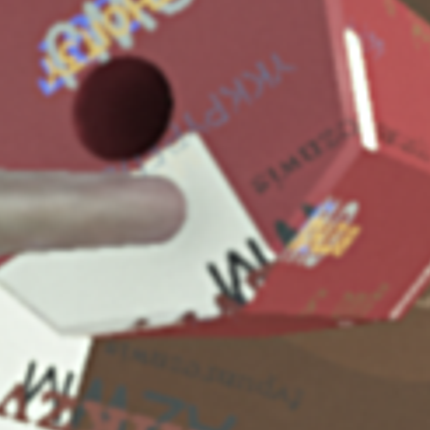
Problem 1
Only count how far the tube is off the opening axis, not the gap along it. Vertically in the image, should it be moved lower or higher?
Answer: Higher
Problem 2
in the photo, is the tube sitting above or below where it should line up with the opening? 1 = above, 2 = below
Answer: 2
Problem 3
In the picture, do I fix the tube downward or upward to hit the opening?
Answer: Fix it upward in the picture.
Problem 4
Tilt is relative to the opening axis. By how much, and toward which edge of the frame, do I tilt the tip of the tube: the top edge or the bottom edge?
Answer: 5° toward the bottom edge
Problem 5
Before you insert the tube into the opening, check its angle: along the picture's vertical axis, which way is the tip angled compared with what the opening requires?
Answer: Up
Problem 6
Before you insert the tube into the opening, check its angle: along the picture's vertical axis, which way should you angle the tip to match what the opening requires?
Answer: Down
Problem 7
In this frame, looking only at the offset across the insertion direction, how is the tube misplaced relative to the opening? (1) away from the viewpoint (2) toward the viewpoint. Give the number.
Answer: 2
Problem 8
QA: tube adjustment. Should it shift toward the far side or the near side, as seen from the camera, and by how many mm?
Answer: Far side, 9.7 mm
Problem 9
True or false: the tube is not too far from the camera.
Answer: True
